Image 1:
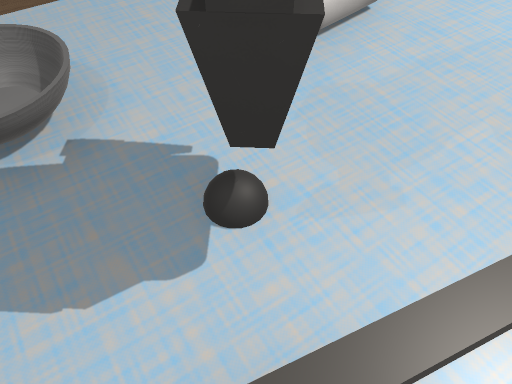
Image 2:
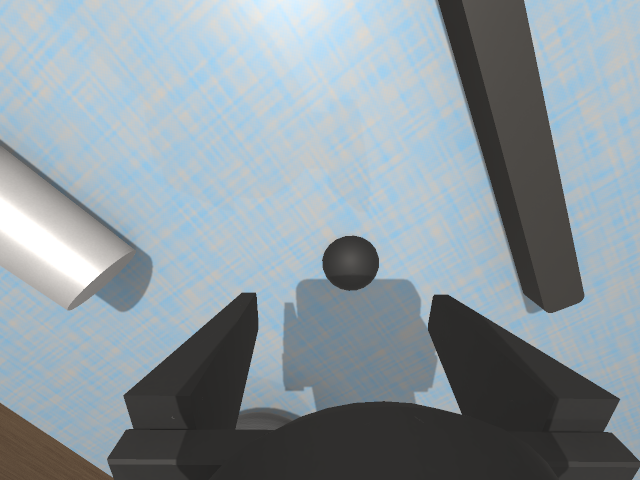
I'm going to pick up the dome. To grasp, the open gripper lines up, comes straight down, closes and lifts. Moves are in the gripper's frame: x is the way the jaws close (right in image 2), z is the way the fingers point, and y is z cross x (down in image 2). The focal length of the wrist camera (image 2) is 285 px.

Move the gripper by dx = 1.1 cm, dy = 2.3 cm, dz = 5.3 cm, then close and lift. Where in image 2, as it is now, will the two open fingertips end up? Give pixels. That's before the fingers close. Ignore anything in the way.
(298, 290) and (409, 291)

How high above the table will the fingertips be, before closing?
1.2 cm

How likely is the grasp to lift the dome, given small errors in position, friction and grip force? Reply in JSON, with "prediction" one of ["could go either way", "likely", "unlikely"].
{"prediction": "unlikely"}
